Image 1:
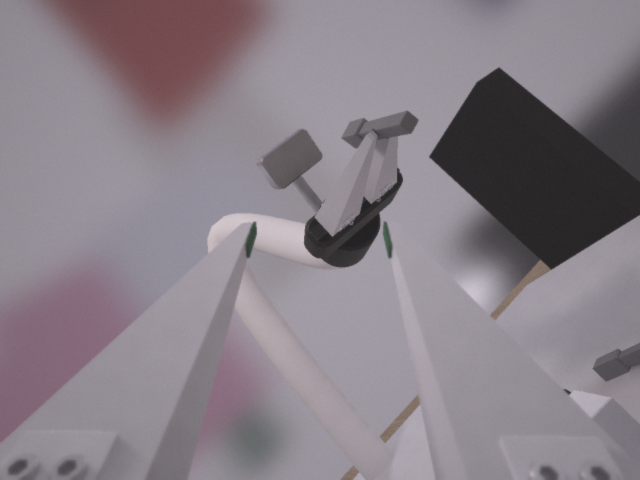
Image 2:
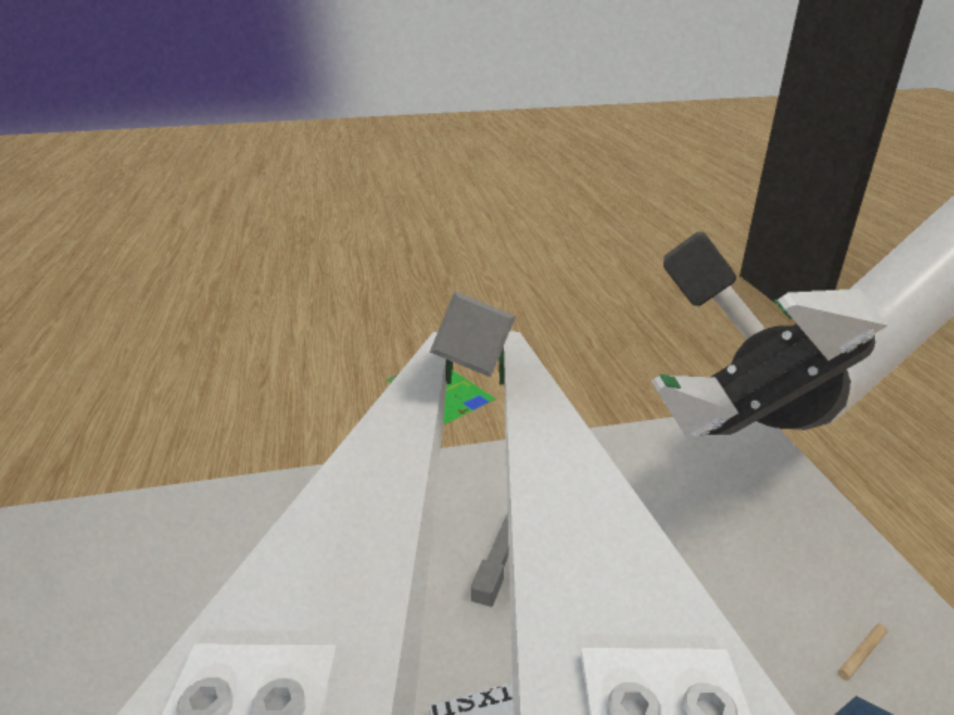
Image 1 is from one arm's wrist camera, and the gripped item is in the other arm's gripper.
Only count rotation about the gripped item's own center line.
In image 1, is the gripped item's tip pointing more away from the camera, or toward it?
Toward
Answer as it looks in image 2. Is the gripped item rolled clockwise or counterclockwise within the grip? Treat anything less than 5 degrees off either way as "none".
Clockwise
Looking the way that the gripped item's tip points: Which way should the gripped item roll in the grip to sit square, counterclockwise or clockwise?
Counterclockwise
